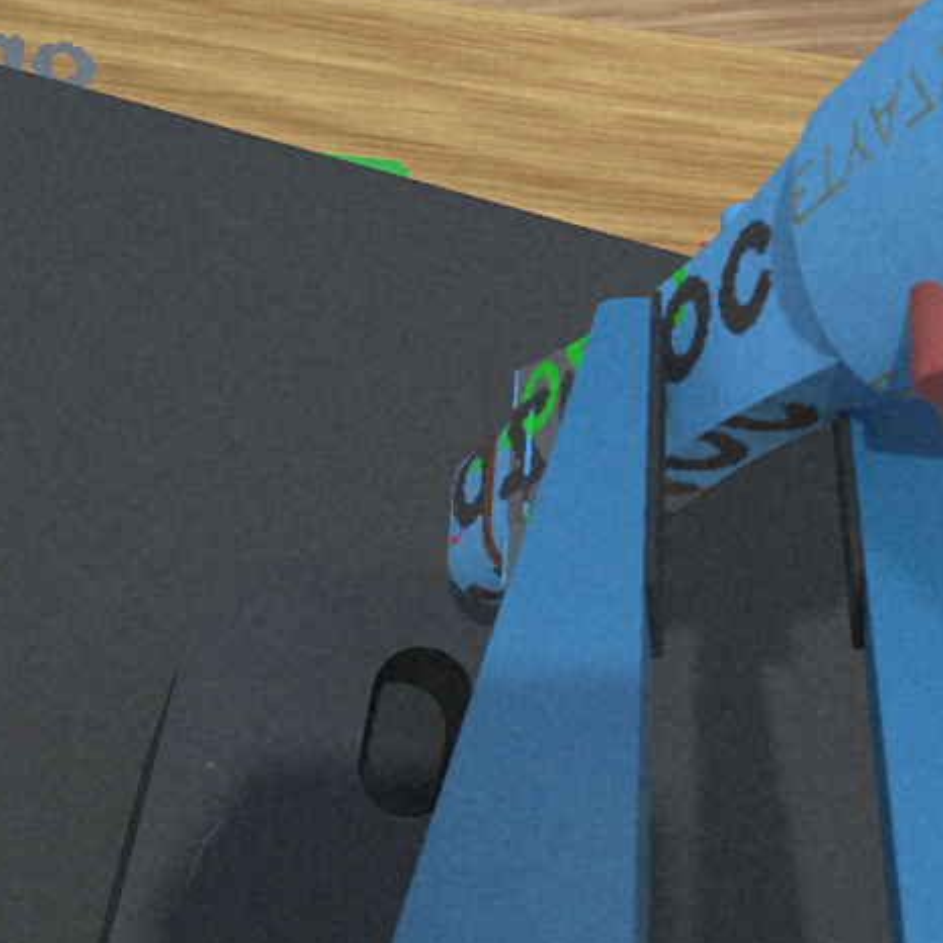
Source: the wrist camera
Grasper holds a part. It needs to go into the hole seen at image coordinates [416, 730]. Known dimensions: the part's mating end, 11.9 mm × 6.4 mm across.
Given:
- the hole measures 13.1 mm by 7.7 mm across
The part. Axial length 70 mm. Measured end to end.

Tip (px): (488, 529)
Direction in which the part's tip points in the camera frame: [-0.57, 0.39, 0.72]
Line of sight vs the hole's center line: 19.3°
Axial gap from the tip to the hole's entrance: 11.2 mm
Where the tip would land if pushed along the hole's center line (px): (454, 580)
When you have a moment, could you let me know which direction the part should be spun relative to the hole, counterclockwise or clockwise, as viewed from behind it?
Clockwise
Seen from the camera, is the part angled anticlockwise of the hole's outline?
Yes
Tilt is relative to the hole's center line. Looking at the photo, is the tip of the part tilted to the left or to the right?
To the left.
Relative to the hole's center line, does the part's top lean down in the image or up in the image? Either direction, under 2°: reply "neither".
neither
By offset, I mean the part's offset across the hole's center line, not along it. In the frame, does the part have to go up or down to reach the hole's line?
It has to go down in the frame.
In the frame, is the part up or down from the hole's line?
It's up from the line in the frame.
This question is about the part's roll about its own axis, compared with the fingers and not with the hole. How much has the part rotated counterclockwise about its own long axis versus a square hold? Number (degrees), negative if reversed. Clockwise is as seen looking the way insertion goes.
-2.4
